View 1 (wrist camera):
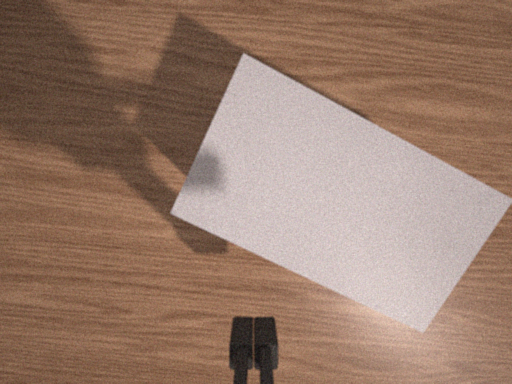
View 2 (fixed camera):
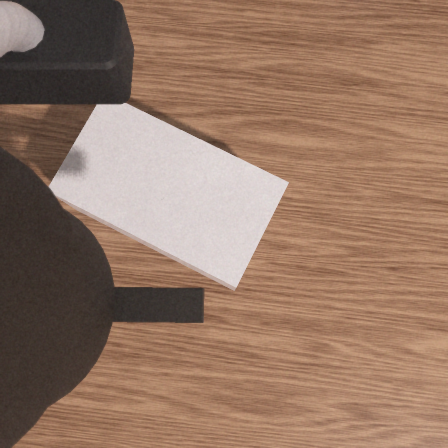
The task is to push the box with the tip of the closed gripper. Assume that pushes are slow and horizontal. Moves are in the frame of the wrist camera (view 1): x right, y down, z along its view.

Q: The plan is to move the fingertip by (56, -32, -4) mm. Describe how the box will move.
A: It slides, and turns counterclockwise by about 20° (seen from above).
